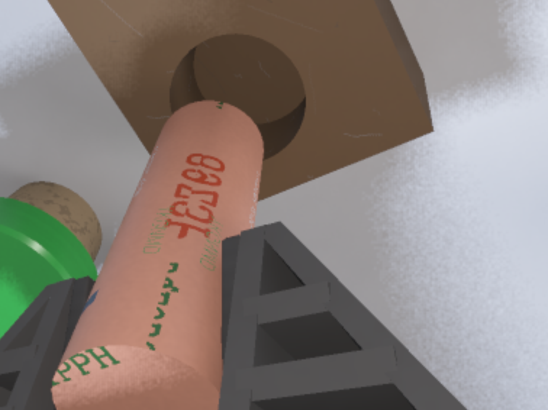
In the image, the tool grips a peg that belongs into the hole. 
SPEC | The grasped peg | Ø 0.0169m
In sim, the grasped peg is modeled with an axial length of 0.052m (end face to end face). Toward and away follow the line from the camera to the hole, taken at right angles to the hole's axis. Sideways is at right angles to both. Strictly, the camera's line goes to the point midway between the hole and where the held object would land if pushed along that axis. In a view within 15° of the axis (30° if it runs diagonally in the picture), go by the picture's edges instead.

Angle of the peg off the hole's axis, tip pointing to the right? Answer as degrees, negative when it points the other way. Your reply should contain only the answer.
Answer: -5

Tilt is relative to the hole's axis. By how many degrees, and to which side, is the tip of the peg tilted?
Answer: 5° to the left

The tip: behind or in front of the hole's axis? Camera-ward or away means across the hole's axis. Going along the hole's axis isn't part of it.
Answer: behind

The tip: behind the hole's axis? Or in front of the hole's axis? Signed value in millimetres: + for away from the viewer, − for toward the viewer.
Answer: 7.4

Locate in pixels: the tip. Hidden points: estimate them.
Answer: (210, 149)

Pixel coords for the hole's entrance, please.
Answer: (235, 103)

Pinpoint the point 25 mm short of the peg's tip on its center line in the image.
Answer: (185, 240)

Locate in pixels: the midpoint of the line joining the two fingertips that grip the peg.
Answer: (177, 279)

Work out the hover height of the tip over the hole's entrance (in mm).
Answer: 3.7

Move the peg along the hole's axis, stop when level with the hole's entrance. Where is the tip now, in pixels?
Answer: (215, 140)
